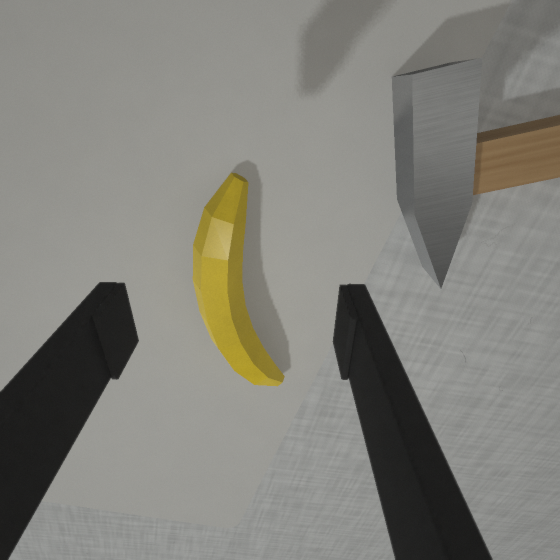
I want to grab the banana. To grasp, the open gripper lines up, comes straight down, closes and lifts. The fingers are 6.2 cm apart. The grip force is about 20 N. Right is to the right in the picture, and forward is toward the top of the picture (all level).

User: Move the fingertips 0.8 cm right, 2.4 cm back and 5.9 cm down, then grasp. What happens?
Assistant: The fingers miss it, and close on air.

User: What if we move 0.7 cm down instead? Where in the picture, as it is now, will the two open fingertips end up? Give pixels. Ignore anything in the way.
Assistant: (140, 301) and (332, 302)

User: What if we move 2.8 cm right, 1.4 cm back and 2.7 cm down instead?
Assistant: (236, 301) and (392, 302)
